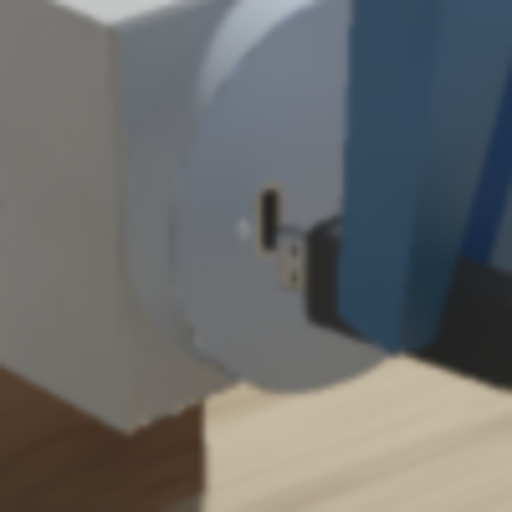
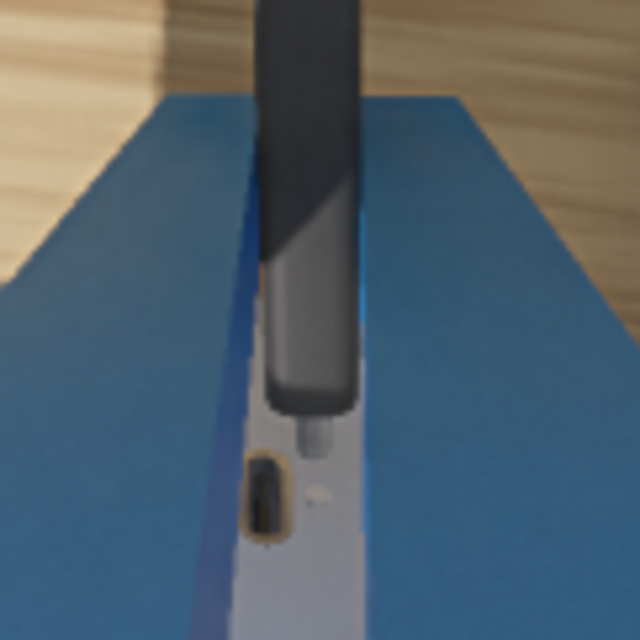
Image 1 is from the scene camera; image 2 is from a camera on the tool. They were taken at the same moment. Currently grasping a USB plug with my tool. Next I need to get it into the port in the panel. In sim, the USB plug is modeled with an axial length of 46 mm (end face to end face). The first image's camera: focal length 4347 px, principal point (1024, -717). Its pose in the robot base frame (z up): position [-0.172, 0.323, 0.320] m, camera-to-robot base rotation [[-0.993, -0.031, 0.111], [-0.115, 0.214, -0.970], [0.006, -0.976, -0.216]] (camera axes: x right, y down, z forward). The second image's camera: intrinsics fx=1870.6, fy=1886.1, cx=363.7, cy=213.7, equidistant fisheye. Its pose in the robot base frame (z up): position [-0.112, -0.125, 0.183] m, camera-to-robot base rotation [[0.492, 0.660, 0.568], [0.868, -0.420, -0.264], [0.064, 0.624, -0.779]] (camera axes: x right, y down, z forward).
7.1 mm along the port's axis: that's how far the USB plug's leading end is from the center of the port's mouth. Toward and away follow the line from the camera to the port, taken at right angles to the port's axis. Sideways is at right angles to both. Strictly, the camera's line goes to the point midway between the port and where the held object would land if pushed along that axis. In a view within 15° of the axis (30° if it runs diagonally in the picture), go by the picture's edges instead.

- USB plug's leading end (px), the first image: (283, 255)
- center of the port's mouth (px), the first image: (269, 220)
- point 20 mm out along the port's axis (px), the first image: (368, 268)
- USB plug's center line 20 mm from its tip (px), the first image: (397, 294)
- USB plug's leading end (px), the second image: (313, 422)
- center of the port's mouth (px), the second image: (264, 496)
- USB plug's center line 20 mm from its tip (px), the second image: (311, 223)
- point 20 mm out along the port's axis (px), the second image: (287, 306)
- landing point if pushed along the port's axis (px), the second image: (305, 485)
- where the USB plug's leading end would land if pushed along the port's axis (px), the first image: (249, 238)
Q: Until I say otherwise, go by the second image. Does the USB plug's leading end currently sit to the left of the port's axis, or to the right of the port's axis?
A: right
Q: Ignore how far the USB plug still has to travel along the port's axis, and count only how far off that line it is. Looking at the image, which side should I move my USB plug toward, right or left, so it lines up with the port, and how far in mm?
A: Left, 3 mm
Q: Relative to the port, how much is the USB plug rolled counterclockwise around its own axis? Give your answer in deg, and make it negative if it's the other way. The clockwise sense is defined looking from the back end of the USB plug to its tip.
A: -3
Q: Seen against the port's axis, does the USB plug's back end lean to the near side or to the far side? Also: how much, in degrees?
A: 2 deg to the near side
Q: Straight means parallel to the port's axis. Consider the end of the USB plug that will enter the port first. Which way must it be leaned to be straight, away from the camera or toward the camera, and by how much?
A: Toward the camera, 2°
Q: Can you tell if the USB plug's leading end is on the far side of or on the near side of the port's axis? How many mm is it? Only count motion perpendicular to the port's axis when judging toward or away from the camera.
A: 2 mm to the far side
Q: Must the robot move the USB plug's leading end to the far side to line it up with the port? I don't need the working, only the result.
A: no
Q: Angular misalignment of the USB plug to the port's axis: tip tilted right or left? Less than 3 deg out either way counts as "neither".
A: right
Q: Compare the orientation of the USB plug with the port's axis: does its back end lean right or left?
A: left
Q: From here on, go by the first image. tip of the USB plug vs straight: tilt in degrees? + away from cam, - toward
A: -4°
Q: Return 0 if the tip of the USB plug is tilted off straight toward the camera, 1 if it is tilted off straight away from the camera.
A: 0
